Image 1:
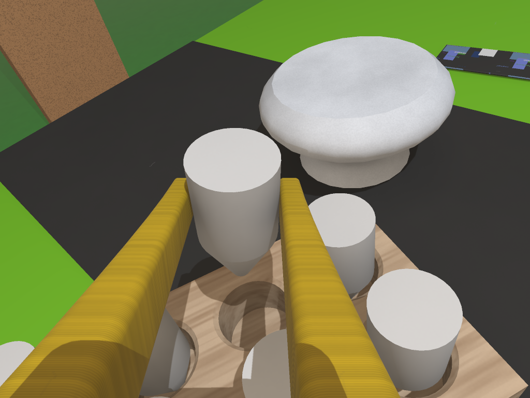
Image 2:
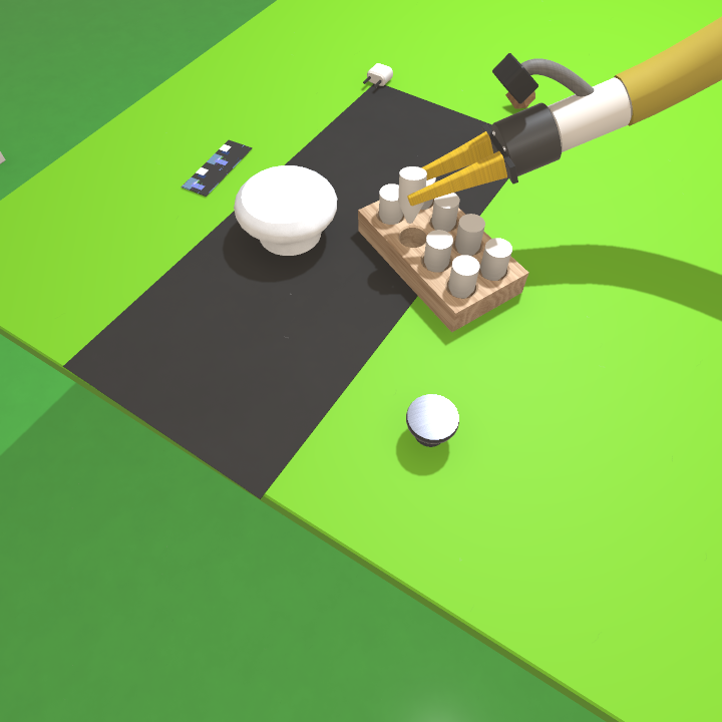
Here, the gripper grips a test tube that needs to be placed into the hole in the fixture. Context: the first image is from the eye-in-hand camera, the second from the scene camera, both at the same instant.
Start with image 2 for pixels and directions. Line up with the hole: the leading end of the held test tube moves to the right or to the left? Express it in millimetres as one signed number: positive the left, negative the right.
-5.1
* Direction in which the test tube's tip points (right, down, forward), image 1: [0.00, 0.68, 0.73]
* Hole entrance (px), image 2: [413, 236]
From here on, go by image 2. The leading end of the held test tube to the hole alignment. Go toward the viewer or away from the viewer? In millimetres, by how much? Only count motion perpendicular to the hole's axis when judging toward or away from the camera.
1.7 mm away
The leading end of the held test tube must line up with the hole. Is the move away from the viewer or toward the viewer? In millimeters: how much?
1.7 mm away
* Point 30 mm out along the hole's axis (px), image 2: [415, 216]
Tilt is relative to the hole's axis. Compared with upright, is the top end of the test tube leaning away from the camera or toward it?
away
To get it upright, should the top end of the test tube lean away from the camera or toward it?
toward
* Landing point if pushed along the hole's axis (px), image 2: [408, 237]
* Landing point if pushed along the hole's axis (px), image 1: [252, 299]
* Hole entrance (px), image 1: [253, 310]
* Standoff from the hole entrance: 23.7 mm
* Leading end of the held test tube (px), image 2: [410, 221]
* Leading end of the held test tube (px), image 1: [241, 268]
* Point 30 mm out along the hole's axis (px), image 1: [237, 270]
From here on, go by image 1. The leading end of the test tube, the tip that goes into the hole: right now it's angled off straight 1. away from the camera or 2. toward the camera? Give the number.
1
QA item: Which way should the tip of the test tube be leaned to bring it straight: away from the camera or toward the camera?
The tip should be leaned 5° toward the camera.
